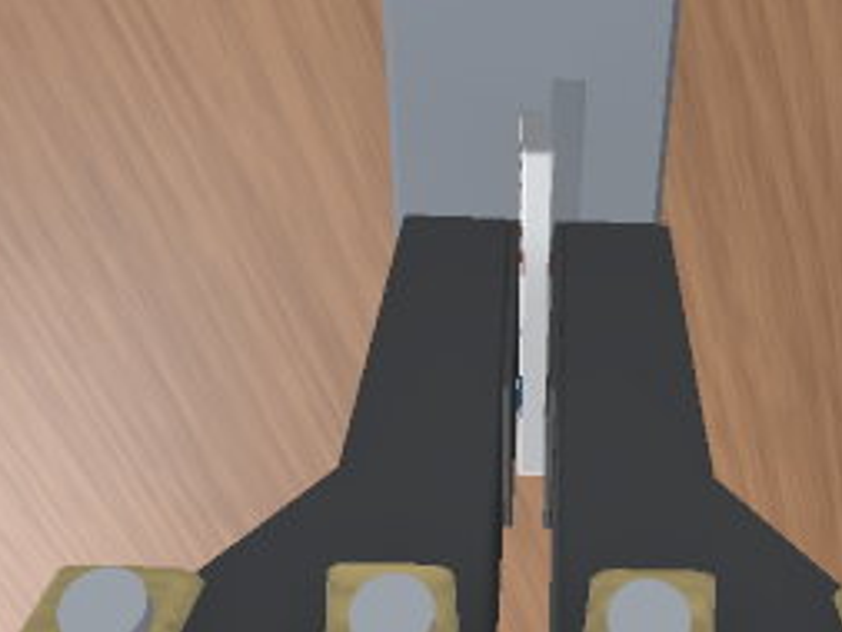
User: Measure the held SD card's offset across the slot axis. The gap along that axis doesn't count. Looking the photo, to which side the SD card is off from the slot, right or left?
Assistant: Left
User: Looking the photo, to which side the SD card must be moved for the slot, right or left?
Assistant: Right
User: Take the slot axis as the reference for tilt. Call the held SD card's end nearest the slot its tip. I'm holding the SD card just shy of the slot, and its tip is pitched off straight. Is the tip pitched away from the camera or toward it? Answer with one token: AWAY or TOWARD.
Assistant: AWAY
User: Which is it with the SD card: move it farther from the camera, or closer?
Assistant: Move it closer to the camera, 1 mm.
